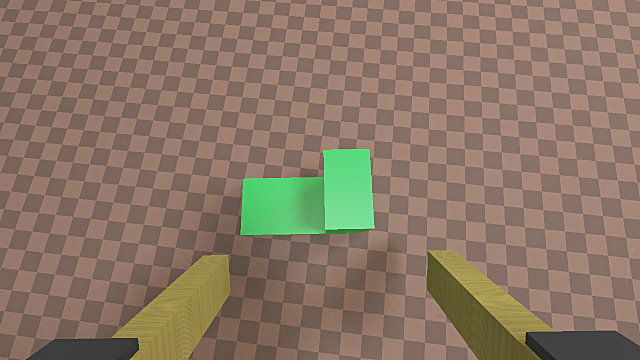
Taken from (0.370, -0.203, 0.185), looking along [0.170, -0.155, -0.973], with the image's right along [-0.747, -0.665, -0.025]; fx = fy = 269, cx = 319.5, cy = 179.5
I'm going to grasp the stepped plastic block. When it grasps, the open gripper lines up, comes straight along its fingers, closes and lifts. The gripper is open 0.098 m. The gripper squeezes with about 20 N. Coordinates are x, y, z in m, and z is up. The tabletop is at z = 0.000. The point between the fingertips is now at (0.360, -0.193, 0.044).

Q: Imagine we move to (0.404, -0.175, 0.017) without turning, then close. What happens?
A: A finger hits the stepped plastic block on the way in.

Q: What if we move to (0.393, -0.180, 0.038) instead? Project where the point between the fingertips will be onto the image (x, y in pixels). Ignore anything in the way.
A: (265, 245)

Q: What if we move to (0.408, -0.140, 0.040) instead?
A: (189, 285)

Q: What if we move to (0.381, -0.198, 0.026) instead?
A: (307, 236)

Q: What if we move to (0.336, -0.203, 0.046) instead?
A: (380, 290)
